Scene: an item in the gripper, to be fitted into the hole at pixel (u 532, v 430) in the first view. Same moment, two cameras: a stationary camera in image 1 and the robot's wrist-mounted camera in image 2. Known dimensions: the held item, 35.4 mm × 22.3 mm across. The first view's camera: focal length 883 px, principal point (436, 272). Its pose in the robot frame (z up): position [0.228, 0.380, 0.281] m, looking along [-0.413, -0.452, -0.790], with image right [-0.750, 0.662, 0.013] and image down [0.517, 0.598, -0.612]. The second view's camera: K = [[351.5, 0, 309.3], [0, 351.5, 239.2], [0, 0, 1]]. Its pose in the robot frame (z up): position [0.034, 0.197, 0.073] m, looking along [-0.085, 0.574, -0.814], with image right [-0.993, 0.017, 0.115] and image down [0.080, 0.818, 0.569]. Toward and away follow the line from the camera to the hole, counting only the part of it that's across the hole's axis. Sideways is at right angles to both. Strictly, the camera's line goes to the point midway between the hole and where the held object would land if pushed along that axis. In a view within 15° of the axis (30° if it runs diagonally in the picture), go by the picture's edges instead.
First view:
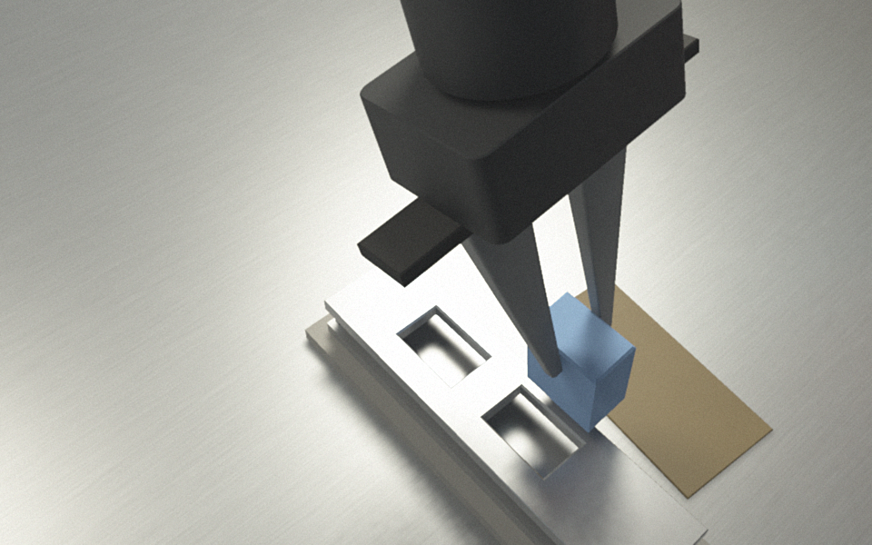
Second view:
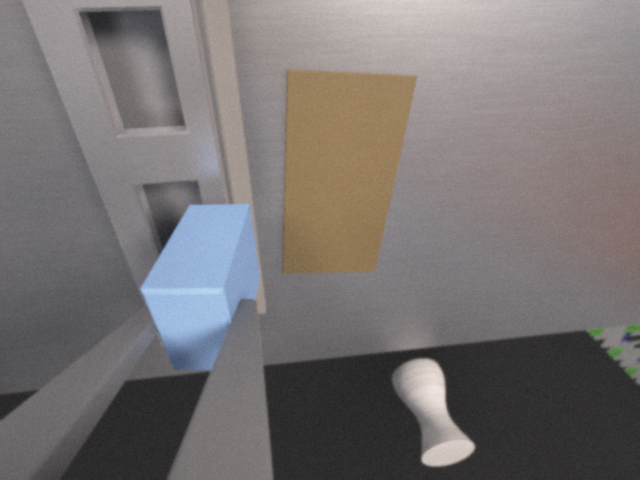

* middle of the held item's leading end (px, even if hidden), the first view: (575, 388)
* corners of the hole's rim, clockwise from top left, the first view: (482, 417), (521, 385), (583, 442), (543, 477)
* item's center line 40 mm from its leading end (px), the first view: (580, 344)
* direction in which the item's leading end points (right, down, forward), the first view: [0.08, 0.54, 0.84]
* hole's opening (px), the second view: (177, 224)
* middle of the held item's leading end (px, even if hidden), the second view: (227, 241)
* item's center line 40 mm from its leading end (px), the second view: (201, 317)
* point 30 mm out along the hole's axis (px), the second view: (161, 269)
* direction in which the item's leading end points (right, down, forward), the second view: [0.01, -0.58, 0.82]
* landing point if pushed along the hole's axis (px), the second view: (230, 224)
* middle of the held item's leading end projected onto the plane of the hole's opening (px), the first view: (570, 403)

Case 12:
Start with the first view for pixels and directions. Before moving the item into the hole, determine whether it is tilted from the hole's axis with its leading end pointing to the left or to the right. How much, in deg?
right, 3.8 deg

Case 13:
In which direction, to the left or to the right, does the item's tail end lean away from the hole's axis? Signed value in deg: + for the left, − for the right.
3.8

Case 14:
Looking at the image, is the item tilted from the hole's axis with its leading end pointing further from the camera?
yes

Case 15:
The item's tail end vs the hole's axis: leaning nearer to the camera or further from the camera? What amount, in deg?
nearer, 6.3 deg

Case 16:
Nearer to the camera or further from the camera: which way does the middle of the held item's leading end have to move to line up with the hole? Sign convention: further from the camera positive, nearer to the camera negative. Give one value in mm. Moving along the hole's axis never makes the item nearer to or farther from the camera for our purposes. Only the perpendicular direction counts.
-17.2
